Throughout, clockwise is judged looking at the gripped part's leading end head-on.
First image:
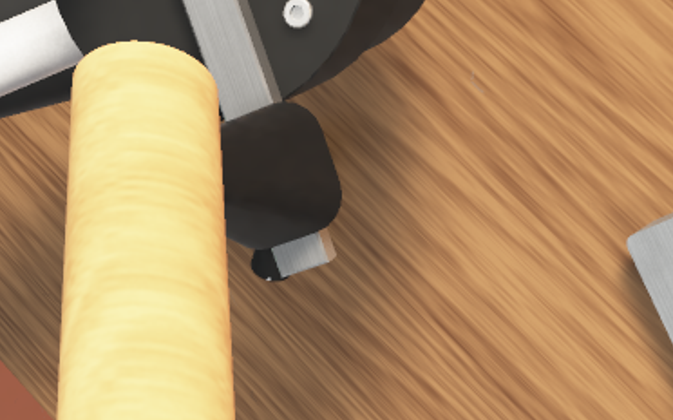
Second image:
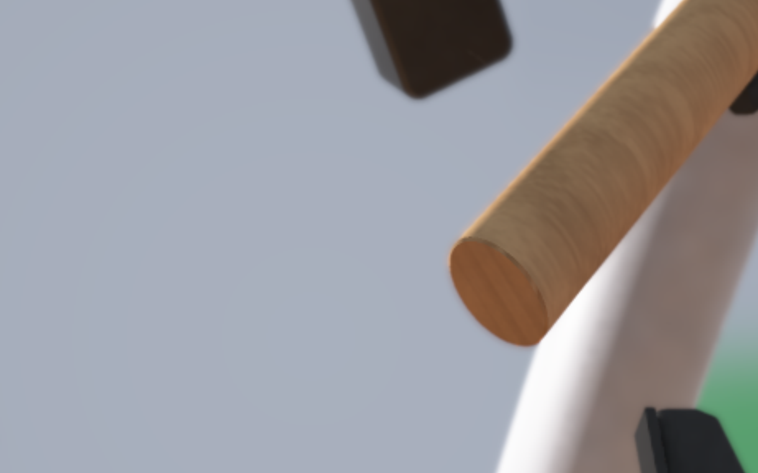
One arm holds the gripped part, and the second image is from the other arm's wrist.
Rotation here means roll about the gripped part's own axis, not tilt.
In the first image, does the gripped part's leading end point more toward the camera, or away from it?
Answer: away

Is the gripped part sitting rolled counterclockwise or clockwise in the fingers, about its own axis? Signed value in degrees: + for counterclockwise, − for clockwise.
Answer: +15
